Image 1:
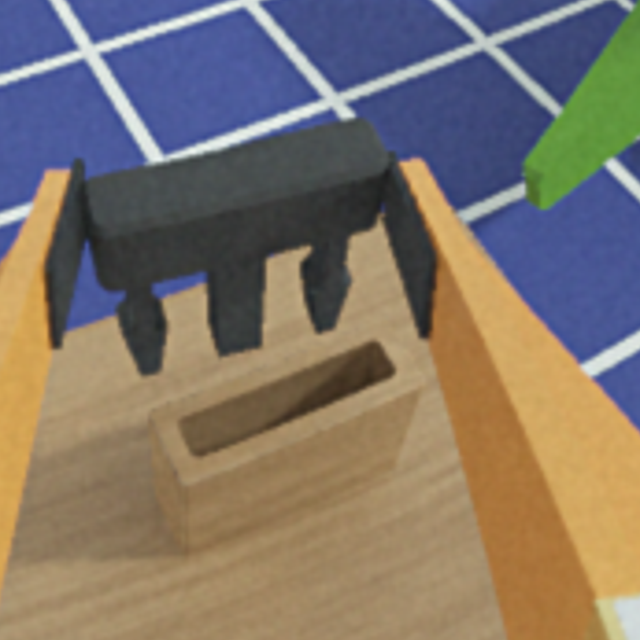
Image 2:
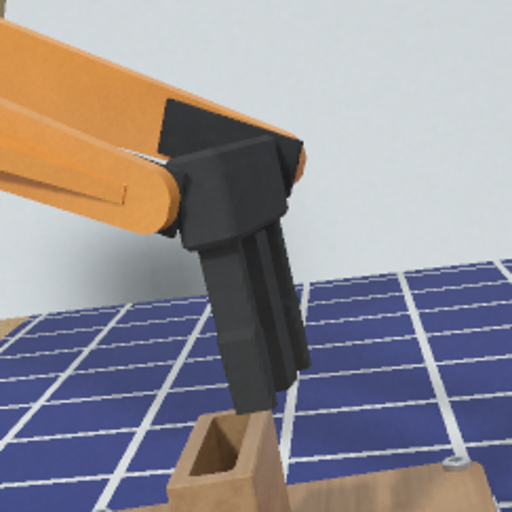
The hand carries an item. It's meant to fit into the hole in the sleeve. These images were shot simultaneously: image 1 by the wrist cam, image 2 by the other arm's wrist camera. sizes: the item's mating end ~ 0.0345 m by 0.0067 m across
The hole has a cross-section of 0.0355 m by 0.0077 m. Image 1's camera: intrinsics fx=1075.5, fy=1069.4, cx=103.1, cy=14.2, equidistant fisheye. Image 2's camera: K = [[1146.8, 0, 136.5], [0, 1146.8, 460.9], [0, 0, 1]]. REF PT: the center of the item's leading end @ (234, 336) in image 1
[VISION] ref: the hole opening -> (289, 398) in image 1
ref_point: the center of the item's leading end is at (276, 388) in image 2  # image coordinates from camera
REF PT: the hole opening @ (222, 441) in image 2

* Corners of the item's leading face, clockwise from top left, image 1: (131, 341), (323, 294), (336, 329), (140, 378)
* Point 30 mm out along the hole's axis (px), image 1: (303, 293)
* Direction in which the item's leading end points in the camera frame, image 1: [0.09, 0.72, 0.69]
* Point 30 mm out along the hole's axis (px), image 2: (187, 273)
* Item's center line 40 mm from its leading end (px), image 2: (224, 160)
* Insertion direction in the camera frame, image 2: [0.22, 0.94, 0.27]
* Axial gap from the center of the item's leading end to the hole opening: 6.6 mm
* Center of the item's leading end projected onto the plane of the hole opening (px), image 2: (282, 424)
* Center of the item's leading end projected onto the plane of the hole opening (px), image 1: (233, 357)
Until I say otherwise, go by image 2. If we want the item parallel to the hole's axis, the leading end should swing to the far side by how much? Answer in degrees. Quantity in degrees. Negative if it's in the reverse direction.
2
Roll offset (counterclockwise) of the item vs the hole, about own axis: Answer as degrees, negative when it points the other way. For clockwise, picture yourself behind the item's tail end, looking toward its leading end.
-9
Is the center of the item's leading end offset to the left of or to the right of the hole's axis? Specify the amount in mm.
Right, 11.0 mm
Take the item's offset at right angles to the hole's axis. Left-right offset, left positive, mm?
-11.0 mm
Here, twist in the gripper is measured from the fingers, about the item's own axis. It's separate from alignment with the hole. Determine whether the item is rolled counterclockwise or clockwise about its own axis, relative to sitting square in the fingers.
Counterclockwise
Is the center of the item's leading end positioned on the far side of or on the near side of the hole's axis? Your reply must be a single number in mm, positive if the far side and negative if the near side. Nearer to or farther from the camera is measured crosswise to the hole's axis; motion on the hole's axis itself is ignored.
3.3
